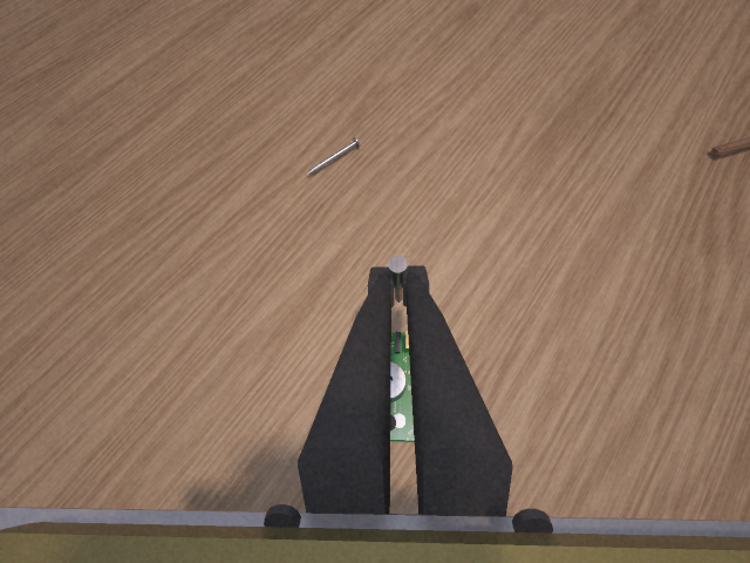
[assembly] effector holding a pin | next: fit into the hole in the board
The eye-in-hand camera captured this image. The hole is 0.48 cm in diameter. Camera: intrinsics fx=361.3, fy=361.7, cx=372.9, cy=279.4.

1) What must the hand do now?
Shift the pin 6 mm to the left and 36 mm toward the bottom of the picture. Then slide it straight in.
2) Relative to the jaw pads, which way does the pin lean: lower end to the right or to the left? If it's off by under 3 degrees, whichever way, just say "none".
none
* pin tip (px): (398, 302)
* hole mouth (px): (387, 379)
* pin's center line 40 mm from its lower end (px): (397, 265)
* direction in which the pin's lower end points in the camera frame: [0.07, 0.41, 0.91]
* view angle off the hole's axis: 9 degrees
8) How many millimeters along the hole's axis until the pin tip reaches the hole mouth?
Unclear when looking along the axis: probably 0 to 8 mm. A side view would settle it.
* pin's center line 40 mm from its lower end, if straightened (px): (397, 265)
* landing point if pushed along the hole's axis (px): (398, 304)
